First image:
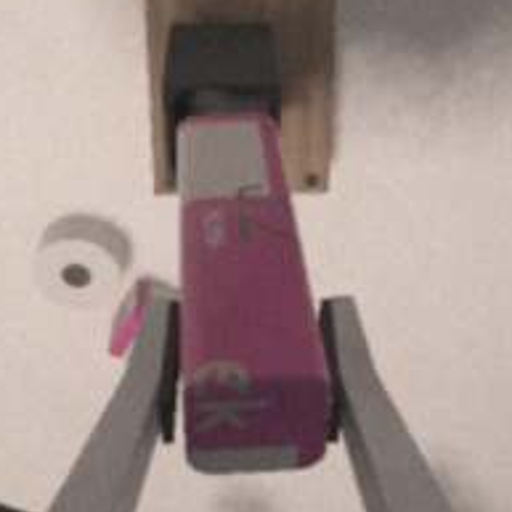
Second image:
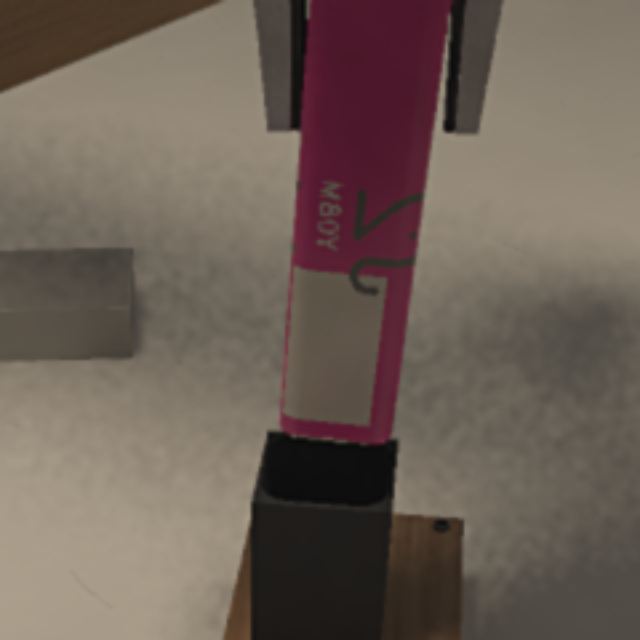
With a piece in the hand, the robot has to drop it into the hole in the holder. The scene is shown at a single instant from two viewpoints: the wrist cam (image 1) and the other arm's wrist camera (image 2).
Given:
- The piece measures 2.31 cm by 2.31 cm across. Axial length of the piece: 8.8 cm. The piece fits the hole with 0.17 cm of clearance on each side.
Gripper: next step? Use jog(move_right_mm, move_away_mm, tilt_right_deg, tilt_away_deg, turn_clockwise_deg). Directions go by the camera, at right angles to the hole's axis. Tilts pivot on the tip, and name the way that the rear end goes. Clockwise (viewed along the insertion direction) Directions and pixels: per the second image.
jog(-1.5, -1.7, -3, 0, 0)

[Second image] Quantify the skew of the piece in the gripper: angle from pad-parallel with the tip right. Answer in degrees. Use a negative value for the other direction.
-4
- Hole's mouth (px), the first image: (222, 137)
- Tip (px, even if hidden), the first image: (228, 156)
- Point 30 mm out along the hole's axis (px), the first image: (222, 202)
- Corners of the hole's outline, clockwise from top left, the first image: (166, 90), (275, 88), (274, 181), (170, 182)
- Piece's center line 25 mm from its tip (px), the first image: (234, 214)
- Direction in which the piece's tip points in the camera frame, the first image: [-0.02, -0.38, 0.92]
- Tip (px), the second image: (337, 413)
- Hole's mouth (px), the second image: (327, 469)
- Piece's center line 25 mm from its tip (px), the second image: (349, 301)
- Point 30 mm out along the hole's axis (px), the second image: (333, 340)
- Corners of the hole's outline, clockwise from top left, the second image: (272, 433), (393, 441), (386, 508), (257, 499)
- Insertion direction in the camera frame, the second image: [0.01, 0.77, 0.64]
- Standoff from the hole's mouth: 13 mm
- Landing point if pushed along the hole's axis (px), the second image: (334, 465)
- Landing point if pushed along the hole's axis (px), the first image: (227, 130)
